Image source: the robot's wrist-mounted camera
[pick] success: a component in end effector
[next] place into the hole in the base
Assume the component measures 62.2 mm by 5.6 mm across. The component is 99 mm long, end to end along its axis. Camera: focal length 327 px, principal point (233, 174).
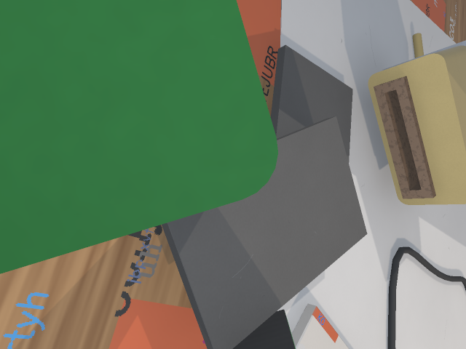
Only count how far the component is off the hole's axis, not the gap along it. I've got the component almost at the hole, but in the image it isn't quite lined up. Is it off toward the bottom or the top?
bottom
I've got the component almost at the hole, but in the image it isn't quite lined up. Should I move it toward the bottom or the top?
top
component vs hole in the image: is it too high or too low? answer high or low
low
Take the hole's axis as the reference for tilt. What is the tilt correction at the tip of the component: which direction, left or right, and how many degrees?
Left, 1.8°
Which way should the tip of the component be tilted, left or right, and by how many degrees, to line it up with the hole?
Left, 1.8 degrees
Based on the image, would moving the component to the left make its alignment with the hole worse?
Yes
